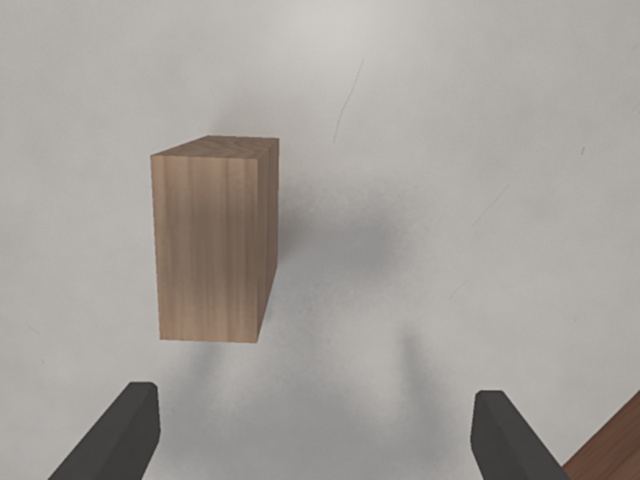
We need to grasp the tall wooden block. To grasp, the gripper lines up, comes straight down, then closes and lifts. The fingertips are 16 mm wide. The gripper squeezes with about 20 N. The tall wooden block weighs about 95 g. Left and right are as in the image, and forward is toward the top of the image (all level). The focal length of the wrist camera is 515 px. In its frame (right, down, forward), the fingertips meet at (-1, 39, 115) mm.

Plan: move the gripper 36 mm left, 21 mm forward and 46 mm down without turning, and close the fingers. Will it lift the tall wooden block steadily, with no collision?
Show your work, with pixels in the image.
Open fingertips: (82, 258) and (315, 263)
Their height above the table: 89 mm
Way in: clear.
Between the pads: nothing. They close 9 mm short of it.
Answer: No.

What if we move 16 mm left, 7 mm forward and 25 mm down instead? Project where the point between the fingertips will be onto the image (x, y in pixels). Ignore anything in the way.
(257, 334)

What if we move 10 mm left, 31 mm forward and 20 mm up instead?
(257, 322)
